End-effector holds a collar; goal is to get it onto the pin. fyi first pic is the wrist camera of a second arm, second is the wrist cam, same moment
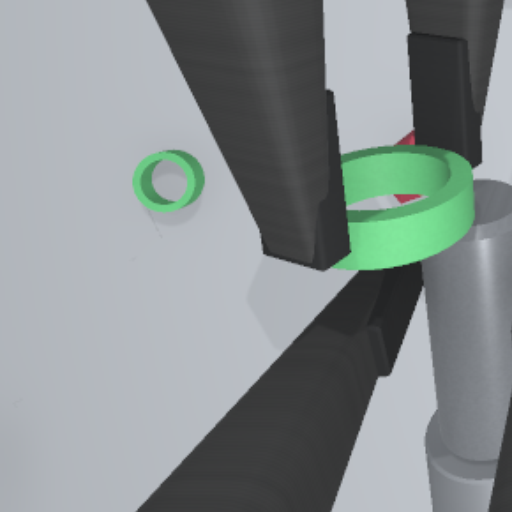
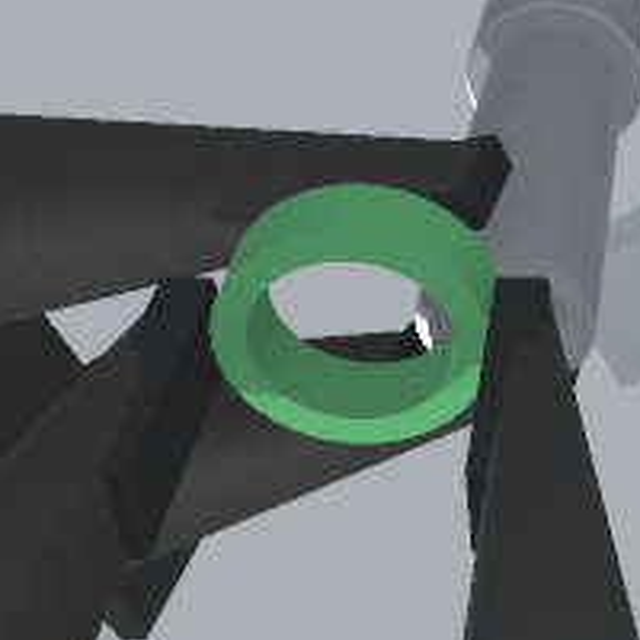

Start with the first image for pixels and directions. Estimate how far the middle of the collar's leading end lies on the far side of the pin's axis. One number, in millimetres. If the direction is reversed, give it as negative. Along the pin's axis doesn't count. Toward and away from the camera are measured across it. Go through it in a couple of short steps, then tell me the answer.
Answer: The first image: leading end at [388, 223], pin at [474, 201]
The second image: leading end at [368, 289], pin at [503, 334]
Let g be the gap along the axis, d the offset away from the first image's camera, and s the offset to the right in the first image
s ≈ -16.0 mm
In the first image it looks -2.1 mm out along the axis: 0.87 g + 0.49 d + 0.03 s = -2.1
In the second image it looks -2.3 mm out along the axis: 0.69 g - 0.56 d + 0.46 s = -2.3
Solving: g = 1.9 mm, d = -6.7 mm
Answer: -6.7
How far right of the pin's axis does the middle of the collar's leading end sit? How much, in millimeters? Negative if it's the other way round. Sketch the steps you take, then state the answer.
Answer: Leading end at [388, 223], pin at [474, 201]
Gap along the axis ≈ 1.9 mm
Pushed straight on, it lands at [389, 232]
Its miss has a component of 87.6 px left
Scale that way ≈ 5.48 px/mm
Offset = 87.6 / 5.48 = 16.0 mm
Answer: -16.0
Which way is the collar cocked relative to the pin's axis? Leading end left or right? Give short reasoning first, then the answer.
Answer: Leading end at [388, 223]
10 mm back along its center line: [383, 173]
If it were straight, that would be at [381, 174]
The difference has a component of 1.7 px right
At about 6.0 px/mm, that's 1.7 / 6.0 = 0.3 mm
Its back end leans asin(0.3 / 10) = 2° that way, so its leading end points left
Answer: Left
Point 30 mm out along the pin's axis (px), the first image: [463, 58]
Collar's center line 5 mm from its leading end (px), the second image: [359, 319]
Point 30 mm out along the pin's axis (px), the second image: [460, 546]
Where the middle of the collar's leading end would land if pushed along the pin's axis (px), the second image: [372, 278]
